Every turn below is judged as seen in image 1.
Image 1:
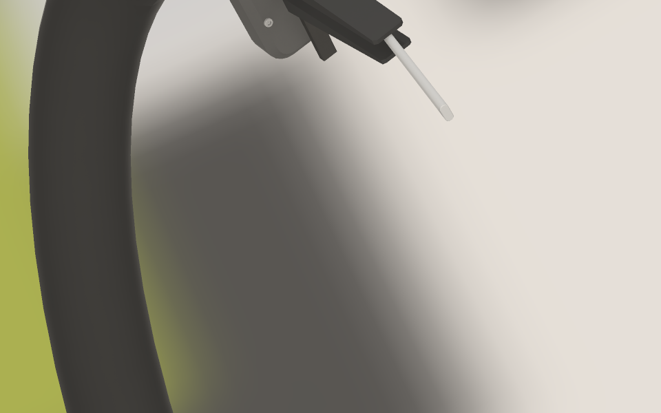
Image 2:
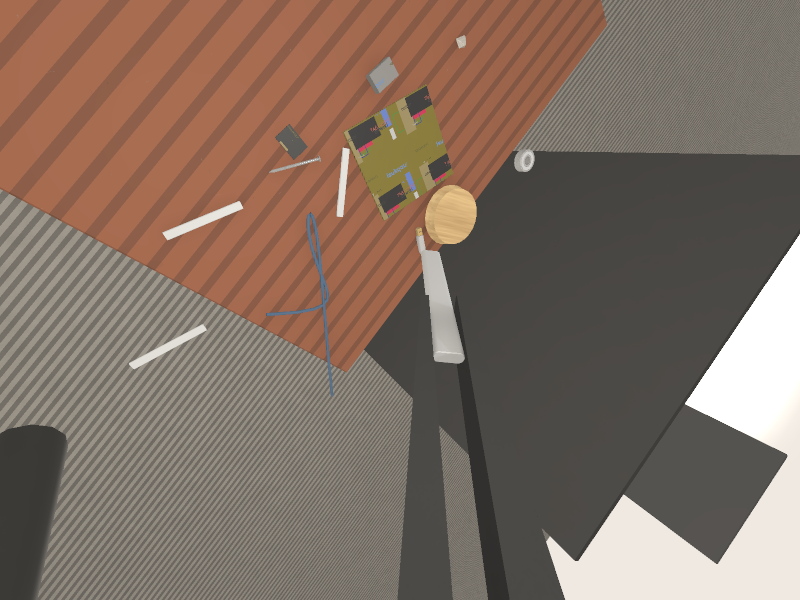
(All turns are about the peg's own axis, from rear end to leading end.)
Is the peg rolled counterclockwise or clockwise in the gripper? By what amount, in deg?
counterclockwise, 6.0 degrees

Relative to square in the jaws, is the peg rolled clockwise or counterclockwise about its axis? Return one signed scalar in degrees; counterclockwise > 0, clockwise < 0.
6.0
